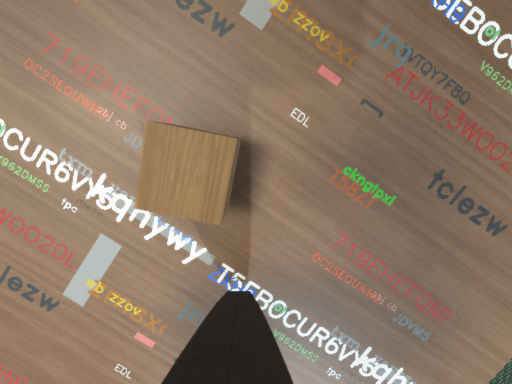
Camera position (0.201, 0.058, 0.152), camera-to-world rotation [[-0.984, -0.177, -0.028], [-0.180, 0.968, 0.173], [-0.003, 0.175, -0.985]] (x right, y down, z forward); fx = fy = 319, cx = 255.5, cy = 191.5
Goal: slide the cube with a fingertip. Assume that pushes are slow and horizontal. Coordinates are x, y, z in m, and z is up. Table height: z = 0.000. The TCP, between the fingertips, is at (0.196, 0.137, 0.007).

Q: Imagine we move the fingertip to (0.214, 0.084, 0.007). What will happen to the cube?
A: It slides, and turns counterclockwise by about 10° (seen from above).

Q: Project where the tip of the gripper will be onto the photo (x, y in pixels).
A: (219, 186)

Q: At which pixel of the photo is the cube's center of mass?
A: (193, 169)
